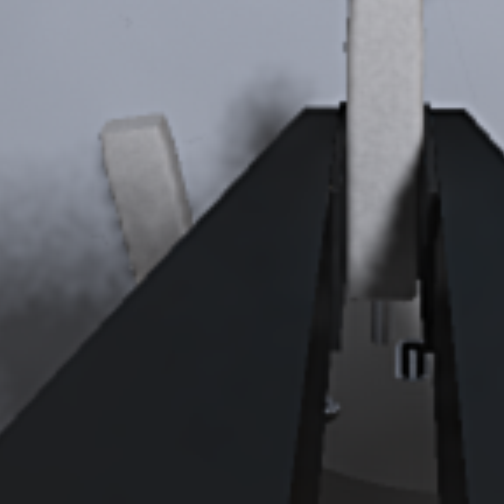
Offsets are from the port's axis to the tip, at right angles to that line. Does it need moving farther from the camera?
Yes.
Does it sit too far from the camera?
No.
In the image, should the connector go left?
No
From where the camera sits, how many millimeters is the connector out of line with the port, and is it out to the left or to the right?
3.8 mm, to the left
